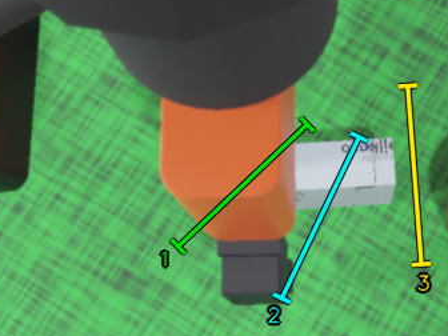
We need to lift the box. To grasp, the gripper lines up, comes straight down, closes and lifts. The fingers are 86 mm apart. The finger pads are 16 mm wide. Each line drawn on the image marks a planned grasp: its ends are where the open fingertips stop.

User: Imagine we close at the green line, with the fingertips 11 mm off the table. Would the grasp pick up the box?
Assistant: No.
